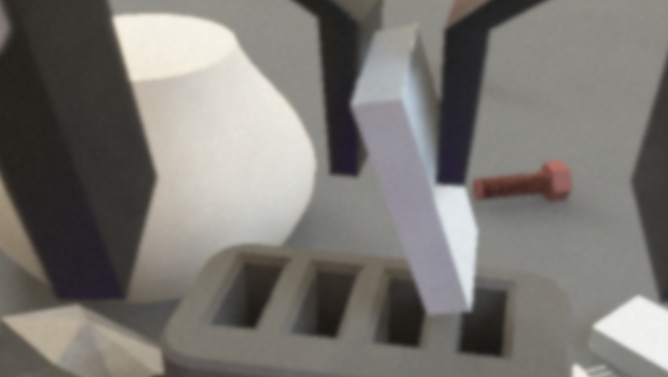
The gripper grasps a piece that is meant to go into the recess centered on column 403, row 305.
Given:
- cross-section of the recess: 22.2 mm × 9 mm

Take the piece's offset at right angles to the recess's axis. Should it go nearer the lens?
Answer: Yes

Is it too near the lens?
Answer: No

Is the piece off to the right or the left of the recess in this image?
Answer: The right

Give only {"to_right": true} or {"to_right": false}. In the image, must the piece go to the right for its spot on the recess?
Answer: {"to_right": false}

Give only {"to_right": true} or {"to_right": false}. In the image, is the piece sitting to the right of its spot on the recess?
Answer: {"to_right": true}

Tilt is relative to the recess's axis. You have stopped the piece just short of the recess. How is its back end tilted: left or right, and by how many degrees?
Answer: Left, 16°

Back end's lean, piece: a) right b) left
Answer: b

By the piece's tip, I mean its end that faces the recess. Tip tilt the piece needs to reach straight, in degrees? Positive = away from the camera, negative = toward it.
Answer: -12°

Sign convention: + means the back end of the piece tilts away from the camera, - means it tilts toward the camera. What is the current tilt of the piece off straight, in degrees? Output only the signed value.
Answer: -12
